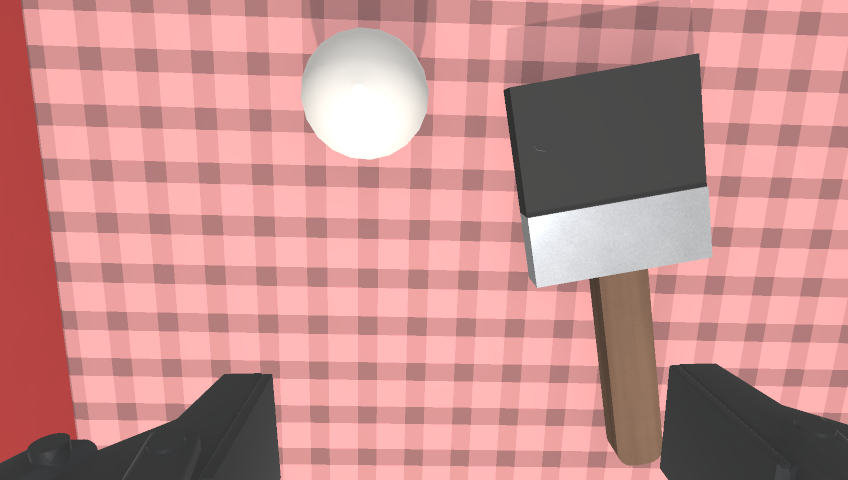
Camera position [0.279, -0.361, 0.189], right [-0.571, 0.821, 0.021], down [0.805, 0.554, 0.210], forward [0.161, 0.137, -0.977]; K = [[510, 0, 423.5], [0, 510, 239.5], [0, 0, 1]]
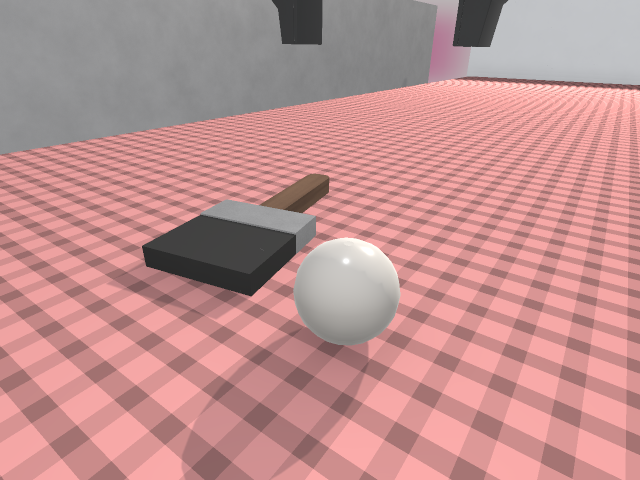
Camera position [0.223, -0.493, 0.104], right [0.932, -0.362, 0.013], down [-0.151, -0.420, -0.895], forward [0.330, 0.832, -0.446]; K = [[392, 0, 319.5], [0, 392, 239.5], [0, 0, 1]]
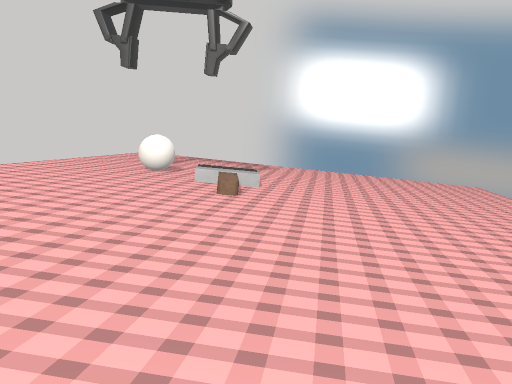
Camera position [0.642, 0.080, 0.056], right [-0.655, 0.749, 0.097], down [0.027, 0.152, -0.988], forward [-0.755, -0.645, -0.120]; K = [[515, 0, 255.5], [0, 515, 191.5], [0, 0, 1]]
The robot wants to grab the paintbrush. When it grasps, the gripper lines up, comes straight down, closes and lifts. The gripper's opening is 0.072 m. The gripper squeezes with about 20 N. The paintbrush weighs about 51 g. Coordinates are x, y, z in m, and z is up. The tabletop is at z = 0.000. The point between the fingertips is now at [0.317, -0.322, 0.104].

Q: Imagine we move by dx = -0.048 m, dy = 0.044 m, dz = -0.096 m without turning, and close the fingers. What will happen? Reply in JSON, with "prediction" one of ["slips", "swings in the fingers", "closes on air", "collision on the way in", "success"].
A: {"prediction": "success"}
